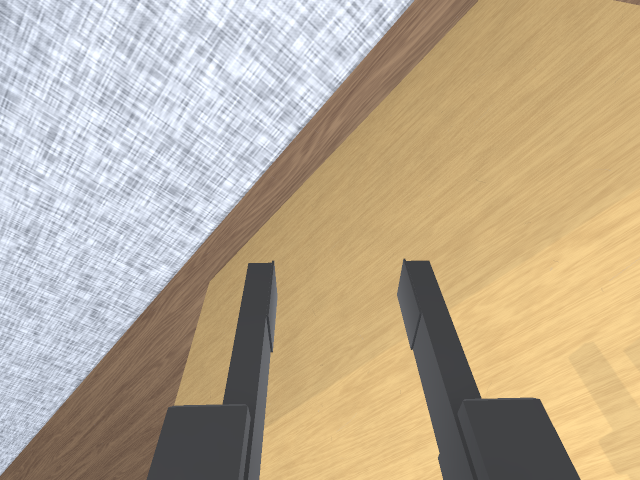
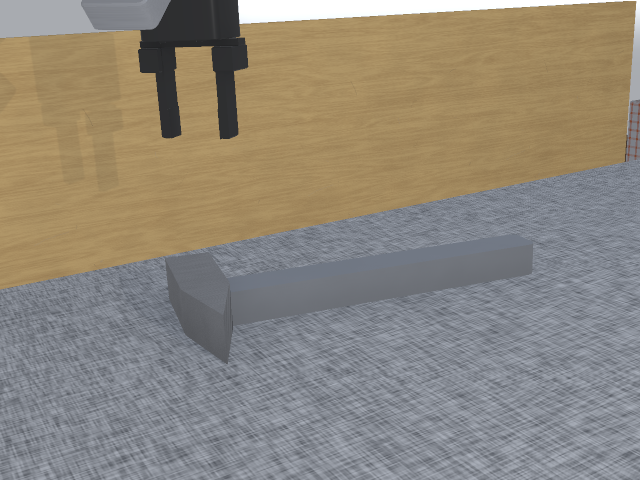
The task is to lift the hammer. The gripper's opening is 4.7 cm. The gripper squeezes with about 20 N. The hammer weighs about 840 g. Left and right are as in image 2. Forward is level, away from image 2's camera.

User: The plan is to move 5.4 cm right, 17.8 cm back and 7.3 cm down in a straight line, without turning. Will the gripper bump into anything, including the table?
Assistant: Yes.
